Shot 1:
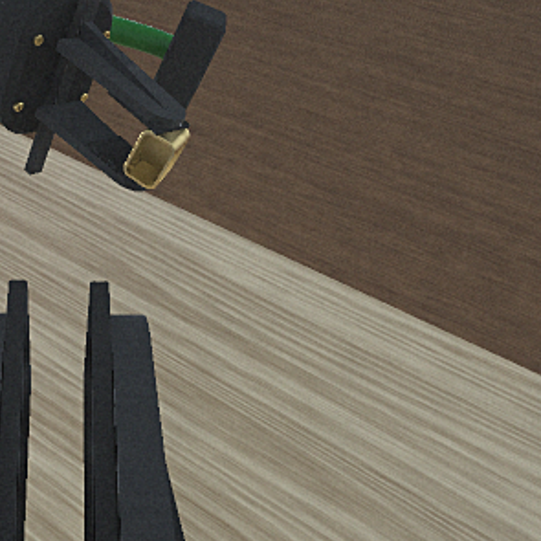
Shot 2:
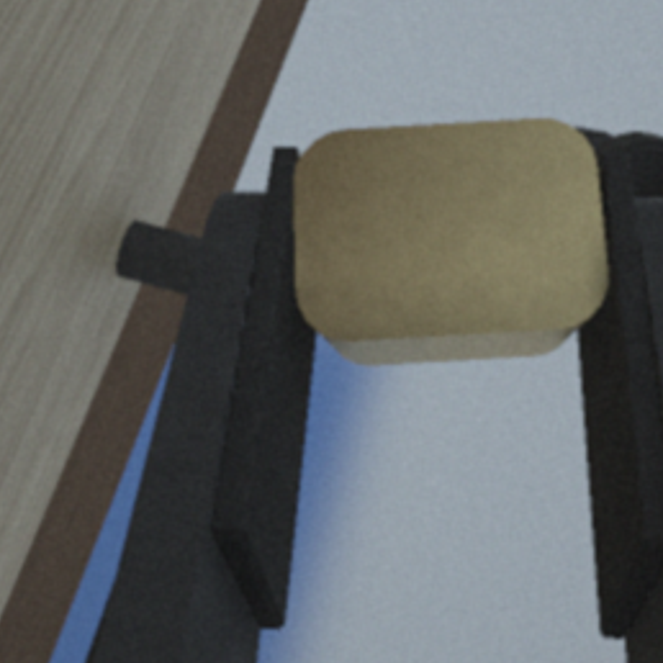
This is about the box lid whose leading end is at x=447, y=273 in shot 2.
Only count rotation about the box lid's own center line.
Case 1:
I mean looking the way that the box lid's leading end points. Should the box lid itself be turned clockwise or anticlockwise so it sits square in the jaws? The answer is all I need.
Clockwise
